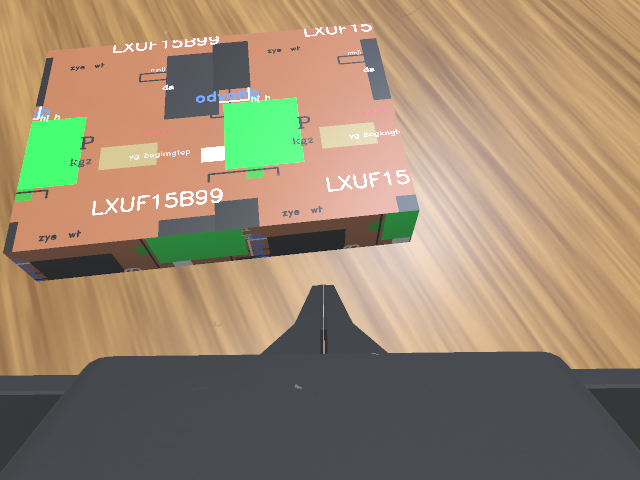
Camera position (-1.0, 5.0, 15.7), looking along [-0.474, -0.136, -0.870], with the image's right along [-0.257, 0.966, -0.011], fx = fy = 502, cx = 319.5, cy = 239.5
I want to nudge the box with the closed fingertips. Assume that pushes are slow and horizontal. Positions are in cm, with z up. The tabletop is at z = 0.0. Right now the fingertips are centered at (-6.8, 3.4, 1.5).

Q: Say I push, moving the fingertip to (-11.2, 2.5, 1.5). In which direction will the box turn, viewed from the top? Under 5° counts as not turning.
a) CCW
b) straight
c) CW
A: a

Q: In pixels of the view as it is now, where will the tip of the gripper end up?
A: (328, 179)

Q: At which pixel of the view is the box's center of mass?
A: (219, 141)

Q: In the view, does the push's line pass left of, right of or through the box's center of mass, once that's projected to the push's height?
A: Right of it
